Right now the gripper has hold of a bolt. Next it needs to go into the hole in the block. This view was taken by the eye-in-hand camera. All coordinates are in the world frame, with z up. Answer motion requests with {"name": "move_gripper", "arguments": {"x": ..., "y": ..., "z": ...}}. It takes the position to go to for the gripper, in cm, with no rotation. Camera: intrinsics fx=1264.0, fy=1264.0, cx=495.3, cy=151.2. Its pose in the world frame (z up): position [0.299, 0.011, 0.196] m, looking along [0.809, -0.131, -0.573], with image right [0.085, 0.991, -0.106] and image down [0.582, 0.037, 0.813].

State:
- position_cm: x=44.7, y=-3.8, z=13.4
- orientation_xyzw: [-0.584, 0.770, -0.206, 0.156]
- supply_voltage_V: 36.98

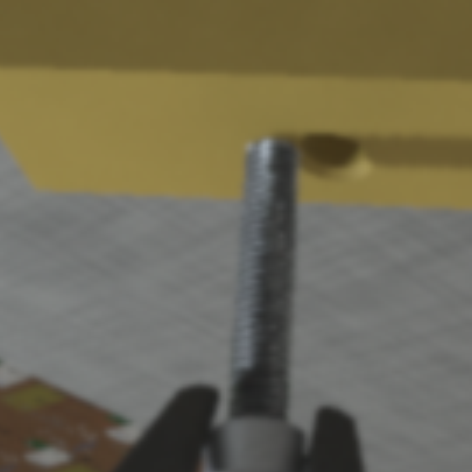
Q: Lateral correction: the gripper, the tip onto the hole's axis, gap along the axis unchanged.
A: {"name": "move_gripper", "arguments": {"x": 44.9, "y": -3.0, "z": 13.4}}
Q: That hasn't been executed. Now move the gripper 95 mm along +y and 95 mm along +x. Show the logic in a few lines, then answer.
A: Now at x=44.7, y=-3.8, z=13.4
Move by x=9.5, y=9.5, z=0.0
x: 44.7 + 9.5 = 54.2
y: -3.8 + 9.5 = 5.7
z: 13.4 + 0.0 = 13.4
So: {"name": "move_gripper", "arguments": {"x": 54.2, "y": 5.7, "z": 13.4}}
